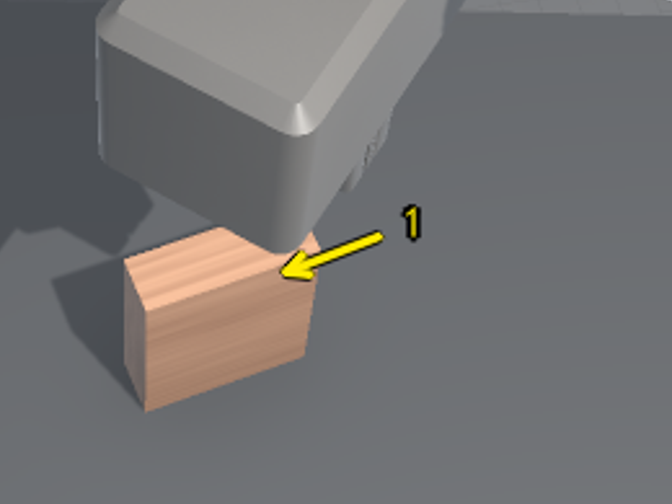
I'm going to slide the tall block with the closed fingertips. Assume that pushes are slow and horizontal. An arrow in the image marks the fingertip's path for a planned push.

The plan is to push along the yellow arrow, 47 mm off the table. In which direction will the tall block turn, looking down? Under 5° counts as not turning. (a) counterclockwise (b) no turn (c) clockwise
b
